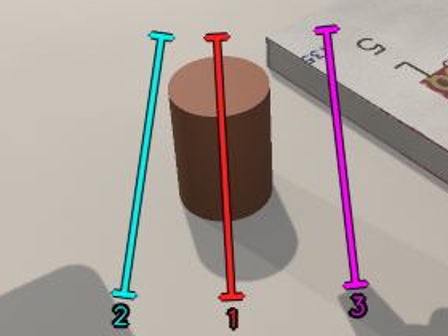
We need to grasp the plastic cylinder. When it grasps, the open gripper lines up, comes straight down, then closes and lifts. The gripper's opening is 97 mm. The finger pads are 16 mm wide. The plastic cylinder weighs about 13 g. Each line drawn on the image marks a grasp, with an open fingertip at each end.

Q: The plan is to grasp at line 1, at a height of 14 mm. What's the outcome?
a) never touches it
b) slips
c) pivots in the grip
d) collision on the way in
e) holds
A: e
